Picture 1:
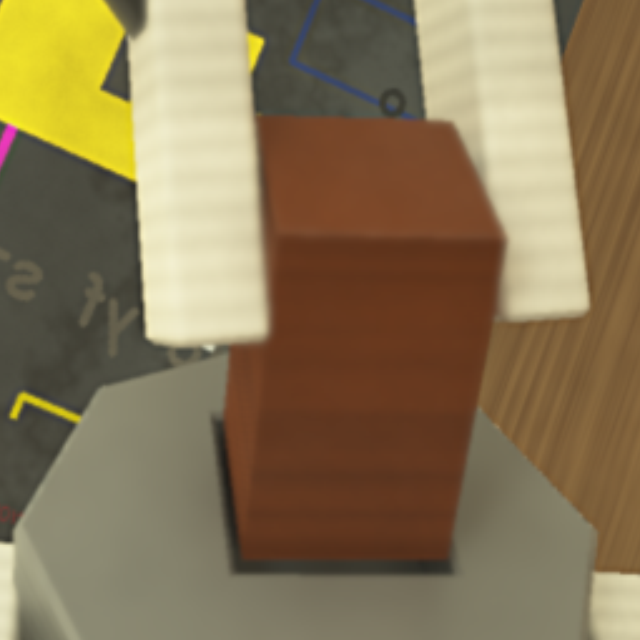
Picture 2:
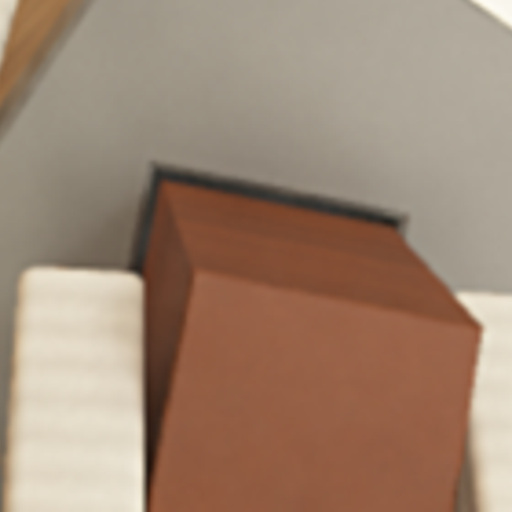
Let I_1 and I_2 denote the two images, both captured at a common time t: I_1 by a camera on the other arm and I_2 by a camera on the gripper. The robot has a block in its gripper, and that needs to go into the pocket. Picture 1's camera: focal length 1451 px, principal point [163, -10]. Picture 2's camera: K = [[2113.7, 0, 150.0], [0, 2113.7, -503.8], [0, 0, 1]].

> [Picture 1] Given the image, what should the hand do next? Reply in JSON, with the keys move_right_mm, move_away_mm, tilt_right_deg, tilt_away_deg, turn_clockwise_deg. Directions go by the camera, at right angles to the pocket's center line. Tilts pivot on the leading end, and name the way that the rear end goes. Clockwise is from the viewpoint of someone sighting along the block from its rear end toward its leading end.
{"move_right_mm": 0.0, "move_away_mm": 0.0, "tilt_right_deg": 0, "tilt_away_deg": 0, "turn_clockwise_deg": 0}

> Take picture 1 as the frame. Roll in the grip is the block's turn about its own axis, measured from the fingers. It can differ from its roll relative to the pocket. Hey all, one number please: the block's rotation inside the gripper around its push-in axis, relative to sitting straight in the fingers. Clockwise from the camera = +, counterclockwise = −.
8°

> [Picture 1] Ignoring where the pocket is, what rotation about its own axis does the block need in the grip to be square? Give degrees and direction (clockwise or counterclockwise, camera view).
8° counterclockwise
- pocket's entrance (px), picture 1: [328, 488]
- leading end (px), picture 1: [329, 485]
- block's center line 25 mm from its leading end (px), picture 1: [365, 222]
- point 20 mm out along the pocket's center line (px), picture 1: [357, 282]
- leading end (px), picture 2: [254, 326]
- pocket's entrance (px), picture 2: [253, 324]
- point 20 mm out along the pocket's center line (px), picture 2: [289, 404]
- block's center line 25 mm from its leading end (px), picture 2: [301, 431]
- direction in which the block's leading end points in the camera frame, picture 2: [-0.05, 0.16, 0.99]
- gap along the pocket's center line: 0.3 mm
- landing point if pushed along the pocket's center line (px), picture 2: [254, 325]
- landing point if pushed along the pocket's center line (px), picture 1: [328, 488]
